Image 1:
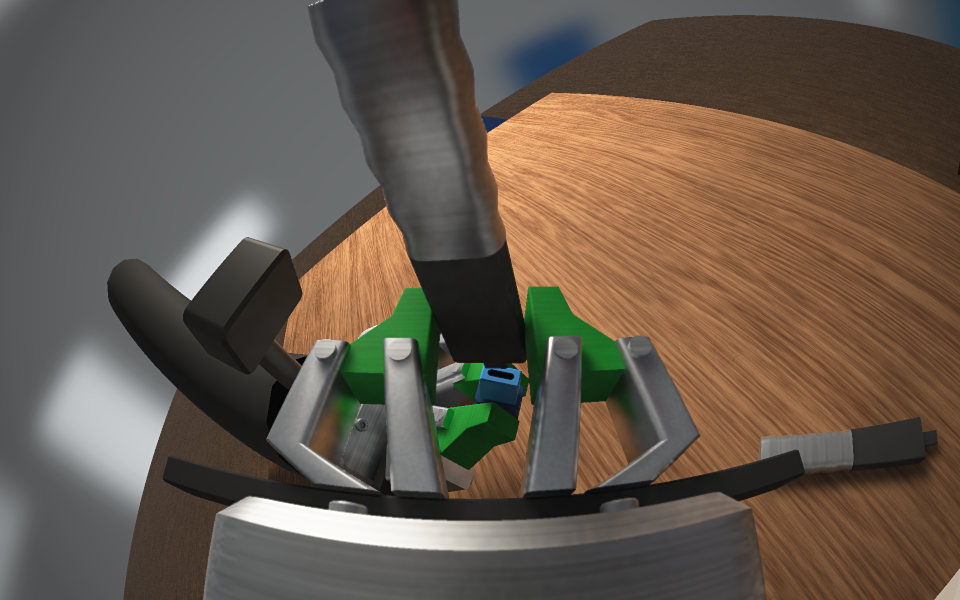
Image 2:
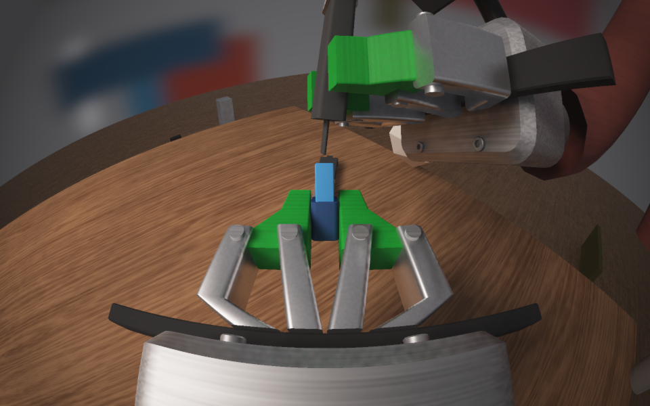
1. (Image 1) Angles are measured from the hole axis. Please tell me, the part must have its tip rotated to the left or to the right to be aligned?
To the left.

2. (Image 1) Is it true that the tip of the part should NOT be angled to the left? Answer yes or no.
no

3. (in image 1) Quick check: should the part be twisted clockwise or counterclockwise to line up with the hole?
clockwise

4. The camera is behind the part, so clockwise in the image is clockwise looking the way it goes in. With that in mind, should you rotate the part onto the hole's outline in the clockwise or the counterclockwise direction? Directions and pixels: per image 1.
Rotate it in the clockwise direction.

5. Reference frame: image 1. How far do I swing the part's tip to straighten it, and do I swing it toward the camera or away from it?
5°, toward the camera

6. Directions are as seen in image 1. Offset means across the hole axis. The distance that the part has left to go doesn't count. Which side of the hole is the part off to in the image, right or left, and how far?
Left, 1.4 mm

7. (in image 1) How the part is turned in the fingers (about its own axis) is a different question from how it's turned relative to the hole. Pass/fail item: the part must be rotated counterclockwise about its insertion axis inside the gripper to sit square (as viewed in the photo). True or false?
True

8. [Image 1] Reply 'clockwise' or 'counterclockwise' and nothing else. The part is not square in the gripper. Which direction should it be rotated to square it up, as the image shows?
counterclockwise

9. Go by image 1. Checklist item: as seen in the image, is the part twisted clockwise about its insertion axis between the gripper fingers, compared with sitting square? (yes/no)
Yes
